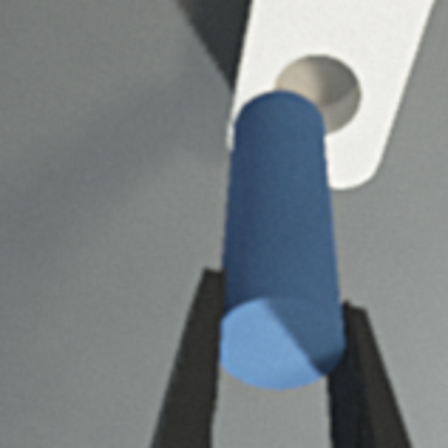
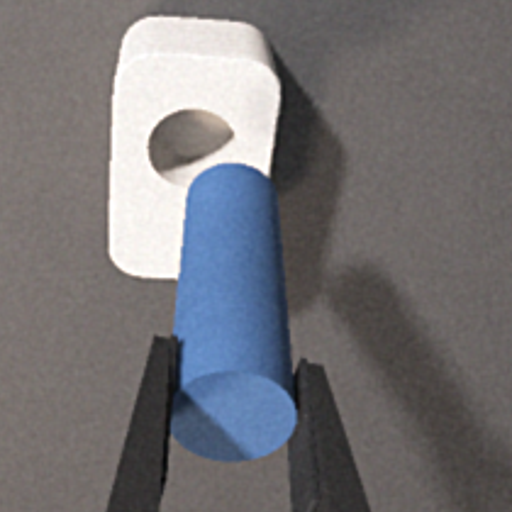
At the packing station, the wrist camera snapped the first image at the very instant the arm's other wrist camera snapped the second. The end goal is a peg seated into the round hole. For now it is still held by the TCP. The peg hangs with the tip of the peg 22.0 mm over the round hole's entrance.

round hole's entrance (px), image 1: (317, 96)
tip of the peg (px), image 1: (278, 132)
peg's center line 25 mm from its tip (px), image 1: (278, 198)
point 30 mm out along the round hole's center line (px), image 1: (315, 162)
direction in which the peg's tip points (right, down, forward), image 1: [0.00, -0.66, 0.75]
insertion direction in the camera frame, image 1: [0.05, -0.64, 0.77]
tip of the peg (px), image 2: (231, 202)
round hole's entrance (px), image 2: (192, 149)
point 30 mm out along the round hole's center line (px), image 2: (193, 216)
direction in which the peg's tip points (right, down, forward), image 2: [0.00, -0.66, 0.75]
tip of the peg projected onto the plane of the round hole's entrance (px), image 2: (227, 154)
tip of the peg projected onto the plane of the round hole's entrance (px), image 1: (283, 85)
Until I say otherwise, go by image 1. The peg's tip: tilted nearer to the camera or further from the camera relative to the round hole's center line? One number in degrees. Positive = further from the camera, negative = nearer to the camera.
-1
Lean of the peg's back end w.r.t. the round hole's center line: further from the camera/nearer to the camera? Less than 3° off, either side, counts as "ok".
ok
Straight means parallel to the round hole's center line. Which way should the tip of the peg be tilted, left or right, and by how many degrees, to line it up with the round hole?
Right, 3 degrees
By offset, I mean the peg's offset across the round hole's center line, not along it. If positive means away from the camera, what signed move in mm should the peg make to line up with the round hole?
+2.2 mm
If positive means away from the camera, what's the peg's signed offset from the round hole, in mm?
-2.2 mm
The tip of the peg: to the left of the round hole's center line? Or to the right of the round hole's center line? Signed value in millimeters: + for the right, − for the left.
-8.1
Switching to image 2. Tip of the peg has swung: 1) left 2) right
2
